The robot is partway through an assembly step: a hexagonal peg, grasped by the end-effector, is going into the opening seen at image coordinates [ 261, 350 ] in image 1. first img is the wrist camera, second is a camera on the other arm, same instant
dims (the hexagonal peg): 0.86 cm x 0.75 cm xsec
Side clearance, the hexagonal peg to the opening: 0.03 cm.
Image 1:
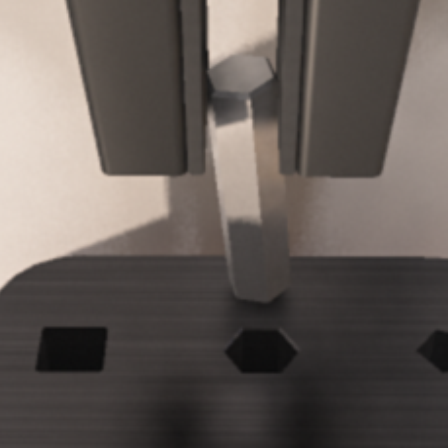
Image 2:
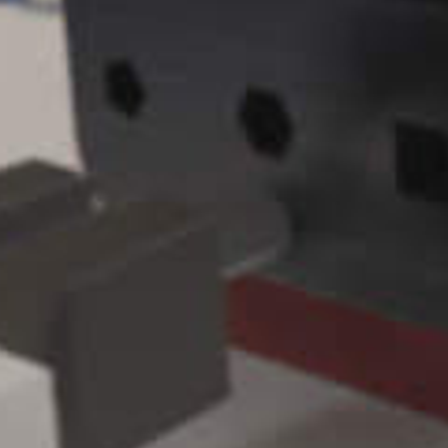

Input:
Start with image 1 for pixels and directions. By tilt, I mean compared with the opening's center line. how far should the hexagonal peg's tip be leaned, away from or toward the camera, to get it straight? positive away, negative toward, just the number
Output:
-4°
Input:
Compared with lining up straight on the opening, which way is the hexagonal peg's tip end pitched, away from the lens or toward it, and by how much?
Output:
Away from the lens, 4°
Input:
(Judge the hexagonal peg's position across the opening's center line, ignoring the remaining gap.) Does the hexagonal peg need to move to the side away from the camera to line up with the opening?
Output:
No
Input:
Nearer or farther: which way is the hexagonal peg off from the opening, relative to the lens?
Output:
Farther
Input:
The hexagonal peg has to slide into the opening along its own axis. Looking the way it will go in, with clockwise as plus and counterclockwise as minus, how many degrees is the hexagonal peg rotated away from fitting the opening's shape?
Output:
+16°
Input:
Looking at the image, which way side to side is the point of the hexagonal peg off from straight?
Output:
Right
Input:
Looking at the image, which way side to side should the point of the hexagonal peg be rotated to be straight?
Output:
Left
